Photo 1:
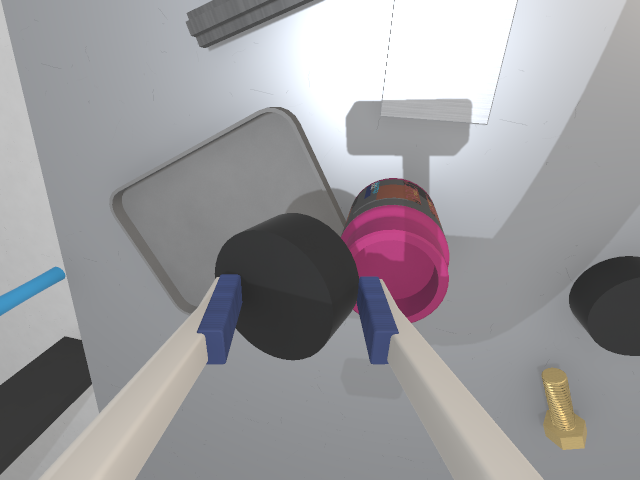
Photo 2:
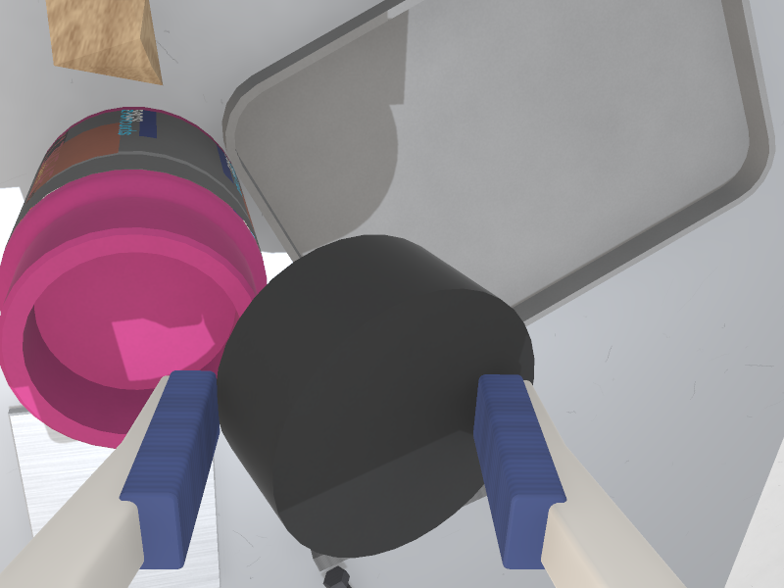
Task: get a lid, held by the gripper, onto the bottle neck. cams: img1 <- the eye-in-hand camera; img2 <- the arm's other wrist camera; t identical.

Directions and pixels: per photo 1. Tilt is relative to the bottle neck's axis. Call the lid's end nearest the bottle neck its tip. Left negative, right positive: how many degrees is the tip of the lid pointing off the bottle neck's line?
17°
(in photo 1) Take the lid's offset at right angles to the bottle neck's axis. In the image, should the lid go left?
No
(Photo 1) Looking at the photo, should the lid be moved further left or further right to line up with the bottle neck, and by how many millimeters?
Further right, 42 mm
